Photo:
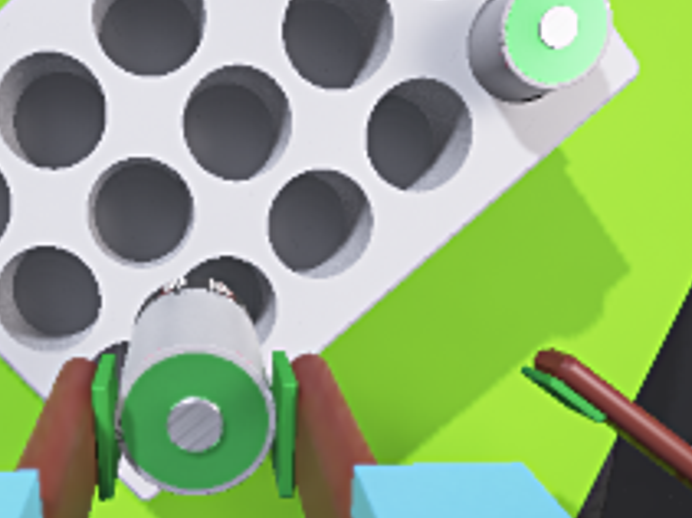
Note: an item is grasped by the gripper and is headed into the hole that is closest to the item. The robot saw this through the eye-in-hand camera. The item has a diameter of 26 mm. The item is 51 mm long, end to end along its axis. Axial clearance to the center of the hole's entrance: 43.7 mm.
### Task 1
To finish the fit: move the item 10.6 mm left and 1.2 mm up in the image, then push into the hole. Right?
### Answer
Not yet. That move goes the wrong way. Swing the item's back end 3° right and 8° up in the image, pivoting on its leading end. Move the item 10.6 mm right and 1.2 mm up in the image. Then guide it straight in.
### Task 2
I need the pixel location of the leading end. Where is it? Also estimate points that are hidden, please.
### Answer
(193, 337)
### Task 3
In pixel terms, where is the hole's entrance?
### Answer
(225, 309)
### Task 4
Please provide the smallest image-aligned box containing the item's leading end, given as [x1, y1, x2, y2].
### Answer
[133, 277, 254, 394]
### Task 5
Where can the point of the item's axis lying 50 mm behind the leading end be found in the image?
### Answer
(195, 423)
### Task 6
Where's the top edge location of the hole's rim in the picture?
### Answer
(225, 256)
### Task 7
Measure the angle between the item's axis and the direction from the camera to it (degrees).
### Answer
16°
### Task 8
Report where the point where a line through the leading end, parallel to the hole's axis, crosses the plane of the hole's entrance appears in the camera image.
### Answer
(185, 314)
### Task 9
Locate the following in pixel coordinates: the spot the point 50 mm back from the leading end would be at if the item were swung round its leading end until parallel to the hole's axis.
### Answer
(210, 382)
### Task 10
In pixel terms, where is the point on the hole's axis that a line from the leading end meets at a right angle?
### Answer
(243, 331)
